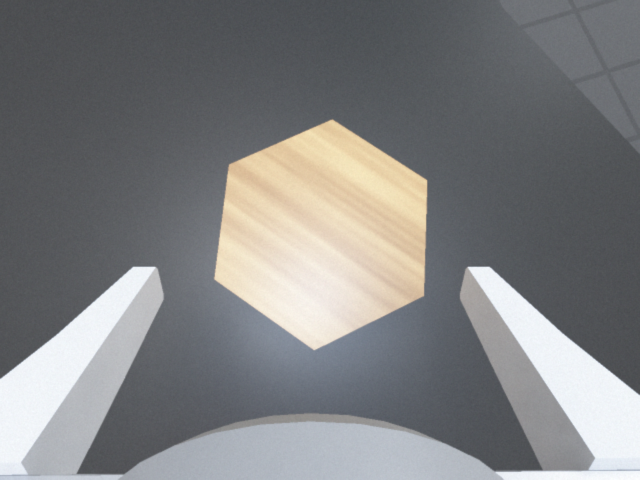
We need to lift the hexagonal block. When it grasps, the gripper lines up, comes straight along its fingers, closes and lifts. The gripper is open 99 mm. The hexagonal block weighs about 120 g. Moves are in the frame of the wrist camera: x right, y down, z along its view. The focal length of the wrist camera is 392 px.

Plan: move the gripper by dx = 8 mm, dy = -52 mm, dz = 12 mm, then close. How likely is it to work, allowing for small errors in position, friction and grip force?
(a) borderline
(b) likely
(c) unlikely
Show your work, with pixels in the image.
Open fingertips: [197, 132] and [474, 134]
Their height above the table: 52 mm
Way in: clear.
Between the pads: nothing. They close 6 mm short of it.
Answer: c

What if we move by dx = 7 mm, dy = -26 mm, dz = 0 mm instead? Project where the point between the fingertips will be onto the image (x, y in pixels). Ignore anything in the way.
[333, 202]

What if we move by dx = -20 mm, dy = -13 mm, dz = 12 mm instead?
[256, 241]

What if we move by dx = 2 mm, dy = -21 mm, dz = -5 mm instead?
[320, 215]

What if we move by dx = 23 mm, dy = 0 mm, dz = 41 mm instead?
[366, 271]

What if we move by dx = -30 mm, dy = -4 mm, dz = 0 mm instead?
[220, 270]

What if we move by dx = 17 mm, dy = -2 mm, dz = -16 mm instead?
[371, 279]

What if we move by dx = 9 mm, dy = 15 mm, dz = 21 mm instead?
[338, 316]
